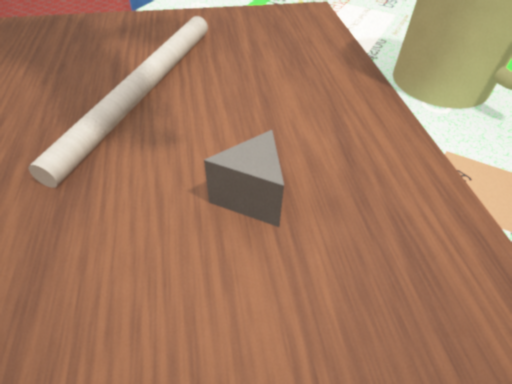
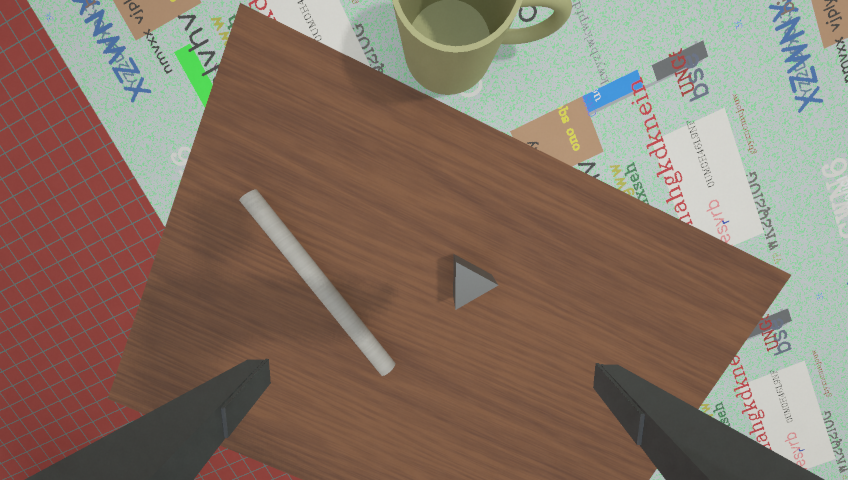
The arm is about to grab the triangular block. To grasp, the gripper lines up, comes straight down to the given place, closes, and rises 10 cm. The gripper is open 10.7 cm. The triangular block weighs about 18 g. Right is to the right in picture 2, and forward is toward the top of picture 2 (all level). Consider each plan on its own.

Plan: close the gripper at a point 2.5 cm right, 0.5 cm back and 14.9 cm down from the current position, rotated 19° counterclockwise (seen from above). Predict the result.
The fingers miss it, and close on air.

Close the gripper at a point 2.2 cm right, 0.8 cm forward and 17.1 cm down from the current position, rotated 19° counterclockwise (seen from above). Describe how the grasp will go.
The fingers miss it, and close on air.

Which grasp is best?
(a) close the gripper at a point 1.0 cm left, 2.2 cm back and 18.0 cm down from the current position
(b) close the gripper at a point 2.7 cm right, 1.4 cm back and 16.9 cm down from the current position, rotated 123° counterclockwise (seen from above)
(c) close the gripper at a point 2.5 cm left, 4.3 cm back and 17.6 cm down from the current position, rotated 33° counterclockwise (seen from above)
(b)
